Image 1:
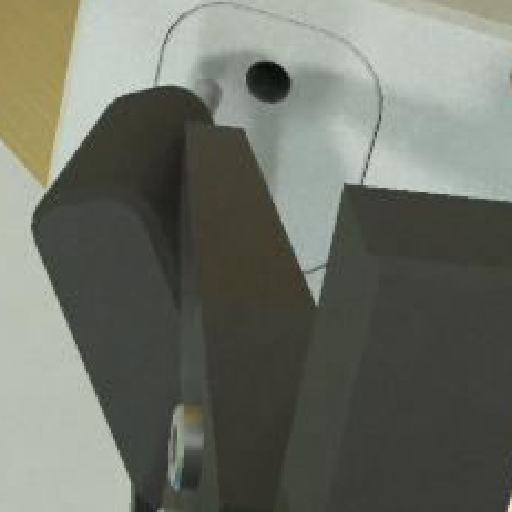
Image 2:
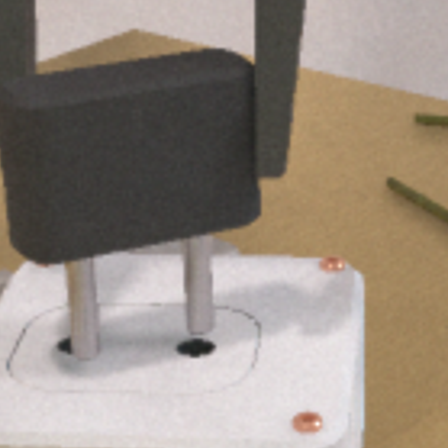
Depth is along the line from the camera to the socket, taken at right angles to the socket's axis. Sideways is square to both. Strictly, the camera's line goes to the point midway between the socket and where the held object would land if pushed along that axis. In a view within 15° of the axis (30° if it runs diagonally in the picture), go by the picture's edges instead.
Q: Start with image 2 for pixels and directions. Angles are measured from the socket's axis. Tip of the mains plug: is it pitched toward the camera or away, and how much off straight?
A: Toward, 2°

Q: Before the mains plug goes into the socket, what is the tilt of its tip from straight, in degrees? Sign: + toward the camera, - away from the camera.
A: +2°

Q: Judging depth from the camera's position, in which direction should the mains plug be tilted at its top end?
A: Toward the camera's position

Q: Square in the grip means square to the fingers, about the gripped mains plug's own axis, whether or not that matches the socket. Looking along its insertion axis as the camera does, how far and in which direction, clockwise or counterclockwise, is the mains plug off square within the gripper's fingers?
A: It's 29° counterclockwise off square in the fingers.

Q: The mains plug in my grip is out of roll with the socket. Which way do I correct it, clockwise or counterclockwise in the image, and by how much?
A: Clockwise, by 32°.

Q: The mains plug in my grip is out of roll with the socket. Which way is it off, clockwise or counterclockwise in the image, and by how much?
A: Counterclockwise, by 32°.

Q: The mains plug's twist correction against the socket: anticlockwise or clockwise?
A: The twist correction is clockwise.

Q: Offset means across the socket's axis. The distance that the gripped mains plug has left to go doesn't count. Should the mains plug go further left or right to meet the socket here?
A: left

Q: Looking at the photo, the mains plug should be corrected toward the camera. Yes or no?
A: No

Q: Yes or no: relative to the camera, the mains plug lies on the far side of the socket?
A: No
